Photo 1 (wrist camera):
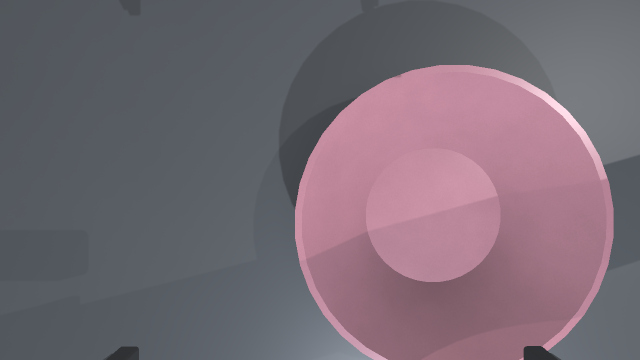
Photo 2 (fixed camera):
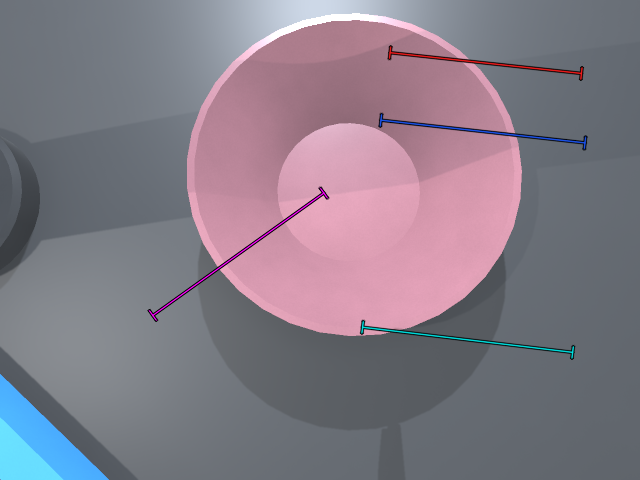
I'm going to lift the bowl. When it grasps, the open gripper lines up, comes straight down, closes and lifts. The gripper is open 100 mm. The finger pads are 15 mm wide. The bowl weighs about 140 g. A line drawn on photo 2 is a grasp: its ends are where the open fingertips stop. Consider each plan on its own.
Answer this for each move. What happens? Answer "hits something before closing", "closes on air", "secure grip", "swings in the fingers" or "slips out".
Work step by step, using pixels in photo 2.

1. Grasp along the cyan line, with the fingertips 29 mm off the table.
Open fingertips: (362, 327) and (572, 352)
Way in: a finger hits the bowl at (354, 335).
Answer: hits something before closing

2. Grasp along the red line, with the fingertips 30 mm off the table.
Open fingertips: (390, 52) and (581, 73)
Way in: a finger hits the bowl at (395, 20).
Answer: hits something before closing
